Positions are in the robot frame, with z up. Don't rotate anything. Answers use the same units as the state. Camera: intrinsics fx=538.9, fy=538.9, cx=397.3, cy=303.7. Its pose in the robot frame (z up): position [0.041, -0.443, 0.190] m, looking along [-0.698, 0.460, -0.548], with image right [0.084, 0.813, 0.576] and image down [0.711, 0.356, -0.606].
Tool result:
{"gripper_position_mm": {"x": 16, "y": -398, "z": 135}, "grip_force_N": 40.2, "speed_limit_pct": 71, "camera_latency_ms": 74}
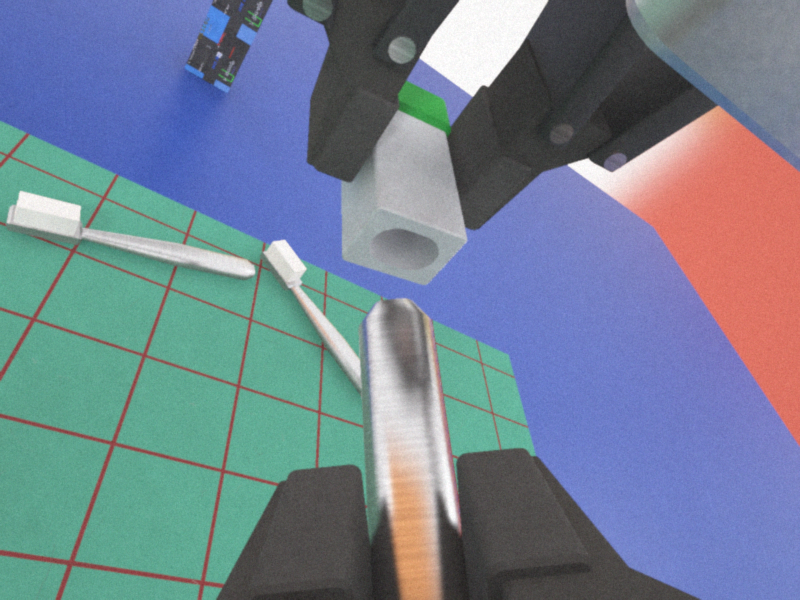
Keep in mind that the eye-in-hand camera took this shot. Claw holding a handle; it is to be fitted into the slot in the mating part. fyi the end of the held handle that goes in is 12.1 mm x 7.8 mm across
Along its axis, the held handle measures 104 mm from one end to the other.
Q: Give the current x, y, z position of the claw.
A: {"x": 16, "y": -398, "z": 135}
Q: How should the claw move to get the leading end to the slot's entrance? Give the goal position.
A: {"x": -7, "y": -391, "z": 132}
